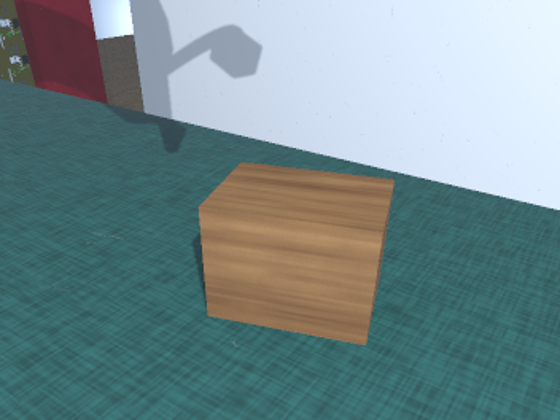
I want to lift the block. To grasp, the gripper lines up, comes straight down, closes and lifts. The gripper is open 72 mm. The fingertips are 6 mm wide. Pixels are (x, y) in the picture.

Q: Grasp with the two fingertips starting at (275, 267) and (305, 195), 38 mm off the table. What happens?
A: It's held firmly, and lifts cleanly.
